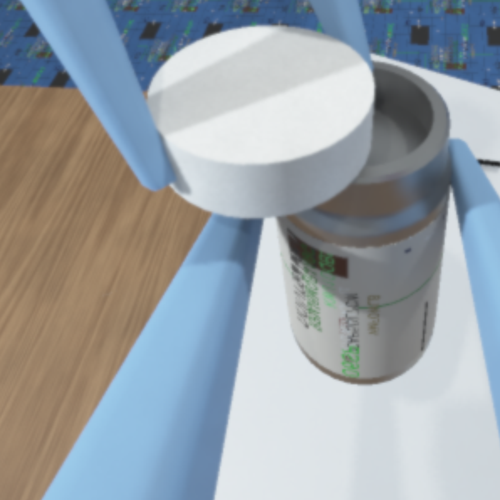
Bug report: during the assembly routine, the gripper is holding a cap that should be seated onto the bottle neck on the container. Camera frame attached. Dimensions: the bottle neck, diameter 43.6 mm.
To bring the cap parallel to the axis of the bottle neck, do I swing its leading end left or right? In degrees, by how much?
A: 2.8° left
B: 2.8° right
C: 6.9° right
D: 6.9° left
B
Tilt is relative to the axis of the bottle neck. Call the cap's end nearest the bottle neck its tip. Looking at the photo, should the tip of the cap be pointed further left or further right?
It should be pointed further right.
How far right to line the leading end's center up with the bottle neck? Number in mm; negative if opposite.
22.3
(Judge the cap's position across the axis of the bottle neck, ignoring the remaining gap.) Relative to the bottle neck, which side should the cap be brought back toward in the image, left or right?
Right
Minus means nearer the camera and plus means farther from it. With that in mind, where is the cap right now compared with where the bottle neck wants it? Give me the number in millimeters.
-6.9 mm
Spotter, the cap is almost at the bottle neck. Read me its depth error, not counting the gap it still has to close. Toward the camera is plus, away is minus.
+6.9 mm
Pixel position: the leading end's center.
(266, 133)
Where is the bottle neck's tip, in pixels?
(359, 110)
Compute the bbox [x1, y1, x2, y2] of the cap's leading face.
[157, 72, 370, 219]
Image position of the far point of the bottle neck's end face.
(350, 60)
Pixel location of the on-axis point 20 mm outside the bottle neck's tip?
(358, 42)
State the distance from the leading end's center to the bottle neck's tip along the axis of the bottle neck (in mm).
1.4
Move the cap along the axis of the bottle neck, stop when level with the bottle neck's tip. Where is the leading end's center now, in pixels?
(266, 138)
